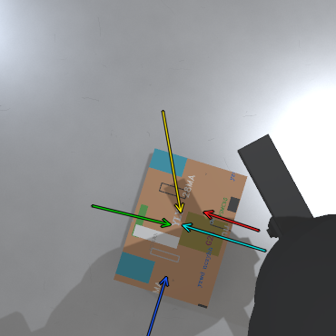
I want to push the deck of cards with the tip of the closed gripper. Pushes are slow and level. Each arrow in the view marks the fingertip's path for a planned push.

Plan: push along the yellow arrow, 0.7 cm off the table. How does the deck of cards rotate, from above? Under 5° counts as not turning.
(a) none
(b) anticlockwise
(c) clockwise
a

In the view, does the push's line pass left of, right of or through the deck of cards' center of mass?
Through it

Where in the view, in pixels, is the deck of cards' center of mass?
(182, 226)
